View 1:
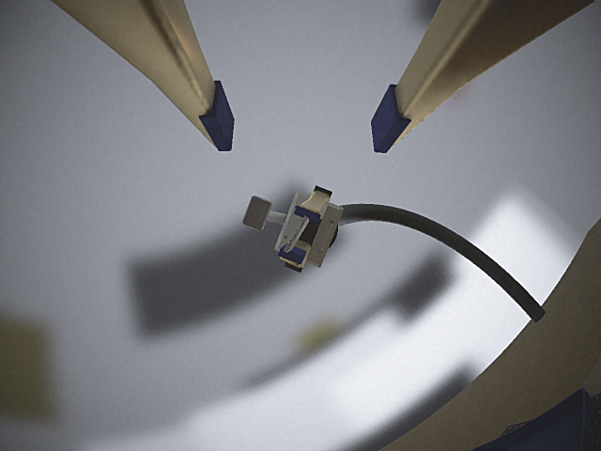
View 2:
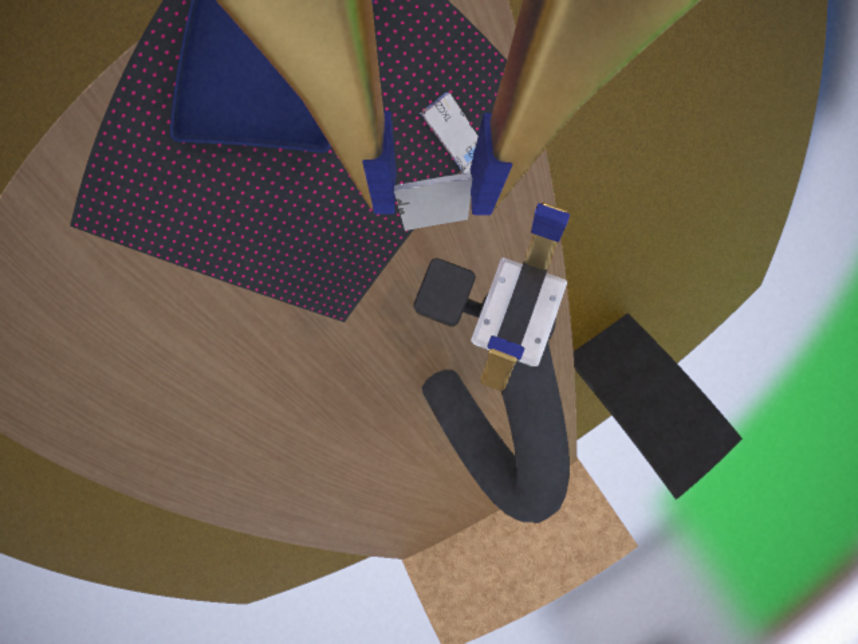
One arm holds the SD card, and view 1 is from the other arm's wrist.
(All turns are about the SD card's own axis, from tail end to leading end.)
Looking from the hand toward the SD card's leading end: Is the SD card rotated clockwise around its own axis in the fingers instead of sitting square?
No
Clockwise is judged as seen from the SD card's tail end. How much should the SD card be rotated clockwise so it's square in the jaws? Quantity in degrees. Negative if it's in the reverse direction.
10
